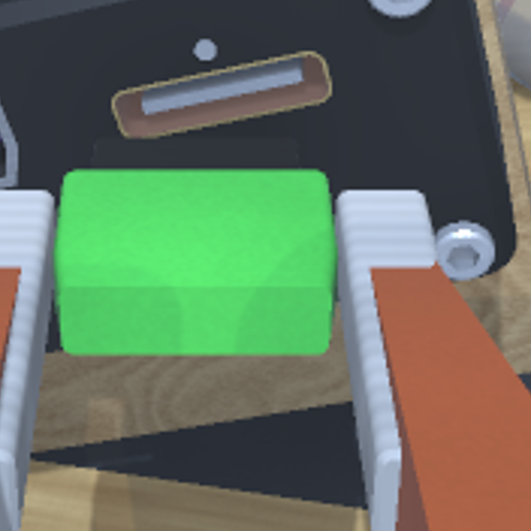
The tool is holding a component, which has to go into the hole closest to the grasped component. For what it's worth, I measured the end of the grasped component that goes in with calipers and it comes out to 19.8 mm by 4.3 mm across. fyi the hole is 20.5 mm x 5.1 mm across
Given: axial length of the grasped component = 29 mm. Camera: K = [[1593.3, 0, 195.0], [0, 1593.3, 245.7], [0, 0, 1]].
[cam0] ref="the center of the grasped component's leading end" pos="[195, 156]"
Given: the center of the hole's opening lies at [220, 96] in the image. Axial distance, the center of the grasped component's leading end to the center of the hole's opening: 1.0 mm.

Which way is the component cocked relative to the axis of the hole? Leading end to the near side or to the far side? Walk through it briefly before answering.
If it were straight, the component would be seen about 34° from end-on
It's seen about 28° from end-on
Its rear end leans 34 - 28 = 6° to the near side, so its leading end points to the far side
So: far side

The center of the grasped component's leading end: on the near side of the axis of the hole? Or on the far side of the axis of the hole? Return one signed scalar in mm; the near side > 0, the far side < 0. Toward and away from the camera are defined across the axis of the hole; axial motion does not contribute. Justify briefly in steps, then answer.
Leading end at [195, 156], hole at [220, 96]
Gap along the axis ≈ 1.0 mm
Pushed straight in, it lands at [196, 150]
Its miss has a component of 56.4 px to the far side
Scale that way ≈ 8.72 px/mm
Offset = 56.4 / 8.72 = 6.5 mm
So: -6.5

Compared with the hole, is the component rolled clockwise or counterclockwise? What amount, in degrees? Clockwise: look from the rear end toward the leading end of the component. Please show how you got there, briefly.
Across its leading end, its midline runs from [94, 156] to [296, 156]
Matched to the hole, that would run from [99, 180] to [293, 131]
So it's rolled about 16° clockwise
So: 16° clockwise

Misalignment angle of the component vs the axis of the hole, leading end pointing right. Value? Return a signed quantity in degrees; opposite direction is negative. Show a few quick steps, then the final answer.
Leading end at [195, 156]
20 mm back along its center line: [195, 265]
If it were straight, that would be at [179, 281]
The difference has a component of 14.4 px right
At about 11.44 px/mm, that's 14.4 / 11.44 = 1.3 mm
Its rear end leans asin(1.3 / 20) = 4° that way, so its leading end points left
So: -4
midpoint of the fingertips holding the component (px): [195, 228]
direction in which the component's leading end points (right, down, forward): [0.00, -0.52, 0.85]
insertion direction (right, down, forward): [0.07, -0.60, 0.80]
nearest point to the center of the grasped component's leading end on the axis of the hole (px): [220, 102]
